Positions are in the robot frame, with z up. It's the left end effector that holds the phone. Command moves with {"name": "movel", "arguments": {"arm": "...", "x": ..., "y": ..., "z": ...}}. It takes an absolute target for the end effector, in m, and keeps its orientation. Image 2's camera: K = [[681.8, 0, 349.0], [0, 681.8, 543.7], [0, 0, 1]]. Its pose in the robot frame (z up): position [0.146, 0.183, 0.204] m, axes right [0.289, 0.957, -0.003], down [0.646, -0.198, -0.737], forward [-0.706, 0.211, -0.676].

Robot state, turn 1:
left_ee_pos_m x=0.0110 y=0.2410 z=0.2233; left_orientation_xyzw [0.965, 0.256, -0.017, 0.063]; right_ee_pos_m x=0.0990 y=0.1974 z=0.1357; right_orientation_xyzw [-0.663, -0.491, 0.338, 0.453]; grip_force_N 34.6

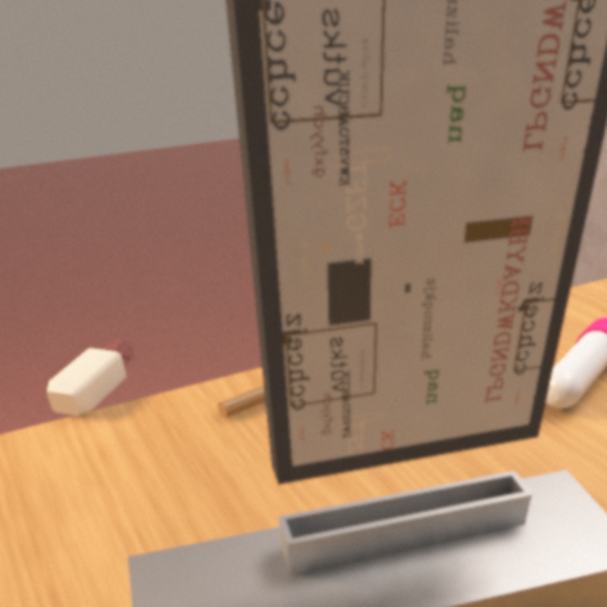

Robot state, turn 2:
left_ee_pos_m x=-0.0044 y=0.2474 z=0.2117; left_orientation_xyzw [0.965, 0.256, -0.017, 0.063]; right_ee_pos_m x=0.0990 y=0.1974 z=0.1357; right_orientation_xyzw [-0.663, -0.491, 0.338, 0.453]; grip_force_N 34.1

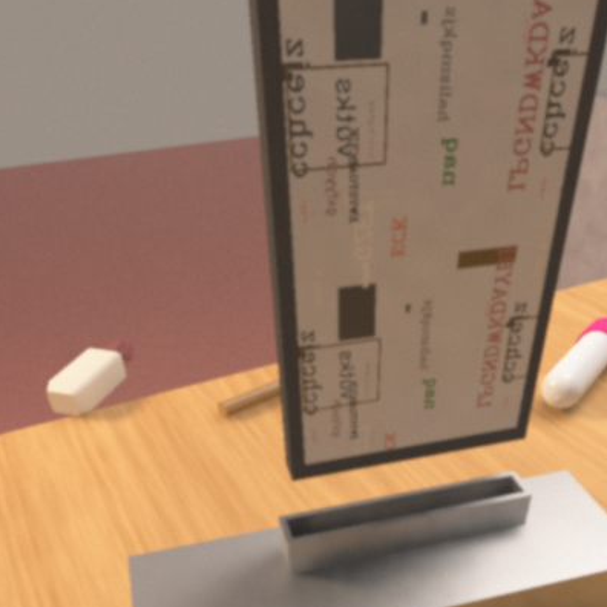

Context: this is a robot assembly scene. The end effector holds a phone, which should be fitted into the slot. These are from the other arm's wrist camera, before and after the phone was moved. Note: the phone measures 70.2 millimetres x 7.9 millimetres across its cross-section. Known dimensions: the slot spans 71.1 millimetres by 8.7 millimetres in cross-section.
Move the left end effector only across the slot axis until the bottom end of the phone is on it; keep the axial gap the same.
{"name": "movel", "arguments": {"arm": "left", "x": 0.0033, "y": 0.2451, "z": 0.2117}}
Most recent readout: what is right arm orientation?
[-0.663, -0.491, 0.338, 0.453]
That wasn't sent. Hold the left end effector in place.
{"name": "movel", "arguments": {"arm": "left", "x": -0.0044, "y": 0.2474, "z": 0.2117}}
